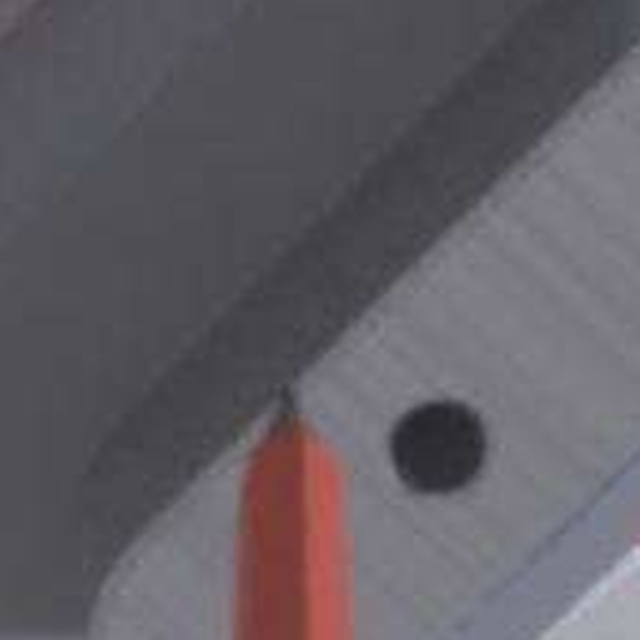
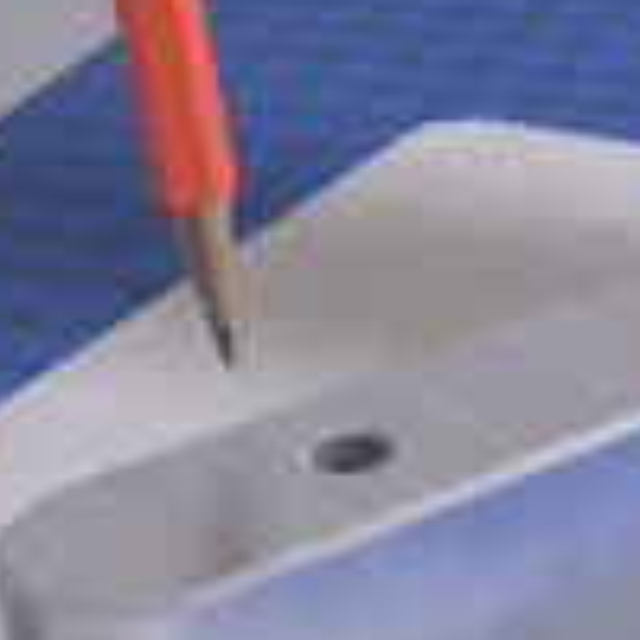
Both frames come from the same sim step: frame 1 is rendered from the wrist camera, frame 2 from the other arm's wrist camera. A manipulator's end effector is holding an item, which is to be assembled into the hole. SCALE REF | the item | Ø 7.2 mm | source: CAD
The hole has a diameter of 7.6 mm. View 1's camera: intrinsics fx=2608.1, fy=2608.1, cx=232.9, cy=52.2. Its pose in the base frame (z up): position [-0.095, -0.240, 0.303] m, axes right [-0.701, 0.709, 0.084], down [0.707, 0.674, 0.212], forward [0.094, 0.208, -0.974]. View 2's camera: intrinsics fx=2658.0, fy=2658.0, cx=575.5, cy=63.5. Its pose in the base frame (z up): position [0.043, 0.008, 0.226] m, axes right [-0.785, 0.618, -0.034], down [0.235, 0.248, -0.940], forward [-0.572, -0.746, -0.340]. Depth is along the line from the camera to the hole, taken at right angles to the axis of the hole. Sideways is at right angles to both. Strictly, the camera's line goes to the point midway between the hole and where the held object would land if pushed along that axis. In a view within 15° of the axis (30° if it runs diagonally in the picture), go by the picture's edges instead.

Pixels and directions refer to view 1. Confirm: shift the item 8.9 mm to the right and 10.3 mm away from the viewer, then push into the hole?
Not yet. Tilt the item's back end 6 deg to the right, pivoting on its leading end. Then make that move, and slide it straight in.
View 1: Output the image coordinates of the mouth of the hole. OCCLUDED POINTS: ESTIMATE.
[439, 452]
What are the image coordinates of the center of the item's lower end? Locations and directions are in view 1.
[289, 392]
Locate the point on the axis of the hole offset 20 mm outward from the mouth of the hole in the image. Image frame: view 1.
[486, 557]
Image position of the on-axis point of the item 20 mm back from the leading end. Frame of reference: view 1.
[290, 498]
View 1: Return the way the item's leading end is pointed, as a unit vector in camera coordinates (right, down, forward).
[0.02, -0.22, 0.97]
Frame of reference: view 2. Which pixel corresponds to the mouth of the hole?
[350, 448]
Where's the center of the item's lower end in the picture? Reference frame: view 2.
[230, 366]
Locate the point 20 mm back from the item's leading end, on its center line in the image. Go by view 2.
[188, 159]
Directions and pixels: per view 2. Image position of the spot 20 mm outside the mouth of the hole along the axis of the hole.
[335, 236]
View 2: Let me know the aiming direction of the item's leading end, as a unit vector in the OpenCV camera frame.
[0.14, 0.93, 0.33]
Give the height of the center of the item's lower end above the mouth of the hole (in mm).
4.2
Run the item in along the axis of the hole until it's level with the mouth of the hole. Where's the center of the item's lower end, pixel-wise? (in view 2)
[233, 409]
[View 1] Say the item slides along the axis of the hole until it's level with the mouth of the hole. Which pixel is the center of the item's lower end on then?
[283, 373]
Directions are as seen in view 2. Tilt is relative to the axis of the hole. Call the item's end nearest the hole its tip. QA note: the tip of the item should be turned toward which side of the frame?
Left
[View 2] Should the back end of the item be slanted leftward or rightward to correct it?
It should be slanted rightward.
